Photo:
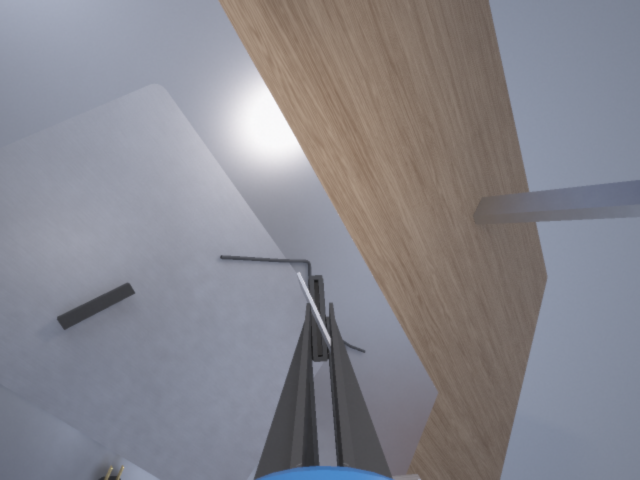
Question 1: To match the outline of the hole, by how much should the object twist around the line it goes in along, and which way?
Clockwise, 22°.
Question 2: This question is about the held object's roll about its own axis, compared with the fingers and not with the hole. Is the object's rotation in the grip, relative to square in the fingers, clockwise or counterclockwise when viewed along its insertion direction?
Counterclockwise
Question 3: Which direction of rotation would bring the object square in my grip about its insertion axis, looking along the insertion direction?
Clockwise
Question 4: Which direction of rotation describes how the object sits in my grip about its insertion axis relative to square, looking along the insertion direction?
Counterclockwise
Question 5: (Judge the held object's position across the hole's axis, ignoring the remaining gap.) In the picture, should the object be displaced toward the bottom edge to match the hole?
No
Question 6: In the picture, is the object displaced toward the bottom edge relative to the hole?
Yes
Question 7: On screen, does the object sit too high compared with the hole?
No
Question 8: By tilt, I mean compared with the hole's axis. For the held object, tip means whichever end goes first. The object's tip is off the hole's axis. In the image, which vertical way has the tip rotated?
Down
